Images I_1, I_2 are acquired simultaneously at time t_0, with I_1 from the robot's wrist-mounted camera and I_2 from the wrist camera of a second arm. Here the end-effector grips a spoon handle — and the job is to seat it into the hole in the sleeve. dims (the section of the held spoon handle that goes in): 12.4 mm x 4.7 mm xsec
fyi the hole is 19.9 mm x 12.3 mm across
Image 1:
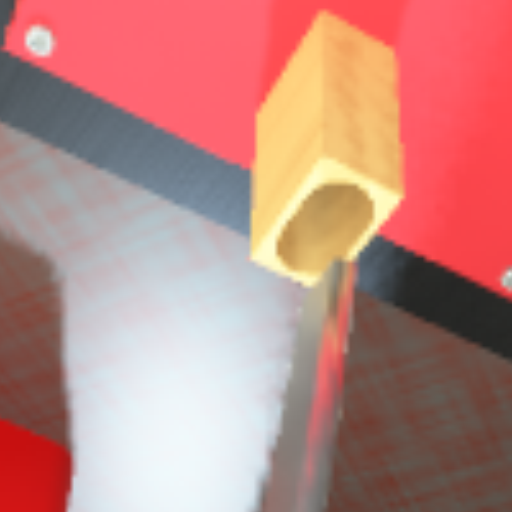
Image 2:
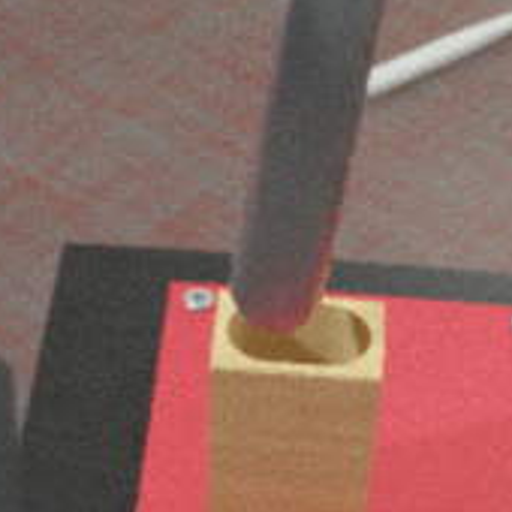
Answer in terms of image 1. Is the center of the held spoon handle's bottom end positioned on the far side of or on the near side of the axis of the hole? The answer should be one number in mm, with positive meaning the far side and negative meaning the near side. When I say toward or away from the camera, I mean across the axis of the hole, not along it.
5.5
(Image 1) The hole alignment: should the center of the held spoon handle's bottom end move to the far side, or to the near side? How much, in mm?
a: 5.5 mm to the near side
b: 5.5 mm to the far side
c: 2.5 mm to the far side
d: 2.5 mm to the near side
a
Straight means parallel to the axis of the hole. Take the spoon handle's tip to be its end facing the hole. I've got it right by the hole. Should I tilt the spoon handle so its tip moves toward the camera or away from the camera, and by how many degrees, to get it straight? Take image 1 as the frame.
Tip toward the camera, 11°
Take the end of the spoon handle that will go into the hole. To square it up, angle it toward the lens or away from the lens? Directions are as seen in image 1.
Toward the lens
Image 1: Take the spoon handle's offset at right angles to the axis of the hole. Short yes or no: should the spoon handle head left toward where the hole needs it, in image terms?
Yes
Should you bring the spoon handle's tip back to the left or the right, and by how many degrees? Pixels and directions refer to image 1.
The left, 5°
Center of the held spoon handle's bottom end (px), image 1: (330, 275)
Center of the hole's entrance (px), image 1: (324, 230)
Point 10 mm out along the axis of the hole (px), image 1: (324, 270)
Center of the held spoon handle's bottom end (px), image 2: (269, 324)
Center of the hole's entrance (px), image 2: (299, 332)
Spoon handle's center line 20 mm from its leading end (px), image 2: (295, 194)
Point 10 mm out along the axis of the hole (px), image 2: (303, 278)
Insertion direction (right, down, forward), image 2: [0.01, 0.66, 0.75]
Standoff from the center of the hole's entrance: 4.8 mm
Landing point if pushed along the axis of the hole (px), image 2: (268, 350)
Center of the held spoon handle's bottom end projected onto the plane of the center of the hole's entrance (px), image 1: (330, 256)
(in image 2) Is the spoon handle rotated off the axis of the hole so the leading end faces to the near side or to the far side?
Near side
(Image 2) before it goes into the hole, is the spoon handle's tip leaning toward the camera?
yes
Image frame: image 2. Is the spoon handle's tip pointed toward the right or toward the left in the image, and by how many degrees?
Toward the left, 7°
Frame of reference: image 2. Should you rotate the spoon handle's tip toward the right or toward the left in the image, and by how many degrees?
Toward the right, 7°
